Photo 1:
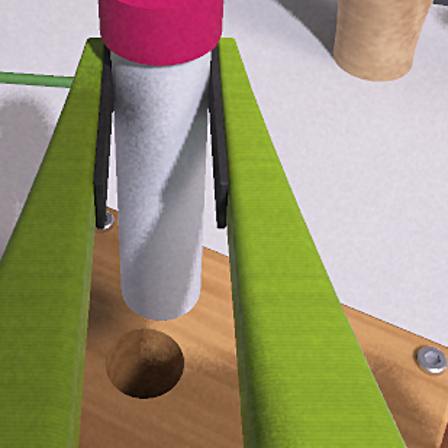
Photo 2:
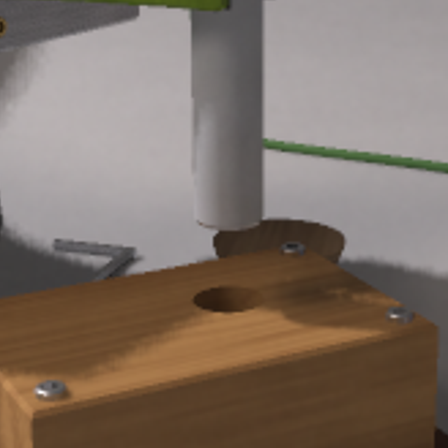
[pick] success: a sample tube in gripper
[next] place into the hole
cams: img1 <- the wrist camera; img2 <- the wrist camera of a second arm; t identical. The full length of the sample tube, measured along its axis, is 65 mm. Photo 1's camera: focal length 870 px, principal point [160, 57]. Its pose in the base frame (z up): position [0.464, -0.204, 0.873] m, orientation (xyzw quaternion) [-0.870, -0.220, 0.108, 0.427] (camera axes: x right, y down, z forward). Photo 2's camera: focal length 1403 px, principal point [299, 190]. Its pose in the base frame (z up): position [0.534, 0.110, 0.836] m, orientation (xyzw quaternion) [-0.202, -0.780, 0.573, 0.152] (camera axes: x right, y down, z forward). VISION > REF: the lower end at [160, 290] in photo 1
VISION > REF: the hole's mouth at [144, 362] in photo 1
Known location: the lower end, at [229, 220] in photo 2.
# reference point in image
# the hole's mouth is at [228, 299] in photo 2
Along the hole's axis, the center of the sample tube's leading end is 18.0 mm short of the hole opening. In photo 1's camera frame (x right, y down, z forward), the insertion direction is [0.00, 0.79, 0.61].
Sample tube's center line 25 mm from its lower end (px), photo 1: [160, 189]
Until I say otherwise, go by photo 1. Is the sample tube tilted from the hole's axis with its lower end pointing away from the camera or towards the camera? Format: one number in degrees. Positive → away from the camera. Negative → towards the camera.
0
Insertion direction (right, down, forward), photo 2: [-0.01, 0.95, 0.30]
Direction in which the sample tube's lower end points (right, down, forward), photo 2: [-0.01, 0.95, 0.30]
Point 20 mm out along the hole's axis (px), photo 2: [228, 204]
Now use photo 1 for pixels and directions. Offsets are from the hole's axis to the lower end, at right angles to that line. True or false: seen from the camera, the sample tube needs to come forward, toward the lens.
True
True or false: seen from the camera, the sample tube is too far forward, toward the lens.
False
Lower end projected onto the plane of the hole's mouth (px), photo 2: [229, 306]
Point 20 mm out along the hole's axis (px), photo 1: [143, 294]
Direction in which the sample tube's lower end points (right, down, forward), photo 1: [0.00, 0.79, 0.61]
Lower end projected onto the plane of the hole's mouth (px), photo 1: [160, 351]
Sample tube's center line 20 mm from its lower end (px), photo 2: [228, 120]
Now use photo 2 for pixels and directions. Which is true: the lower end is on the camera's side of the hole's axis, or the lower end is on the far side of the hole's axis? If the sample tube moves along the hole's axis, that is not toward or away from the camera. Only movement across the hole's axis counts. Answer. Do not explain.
Camera's side
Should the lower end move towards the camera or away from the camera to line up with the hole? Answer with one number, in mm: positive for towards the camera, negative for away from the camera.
-4
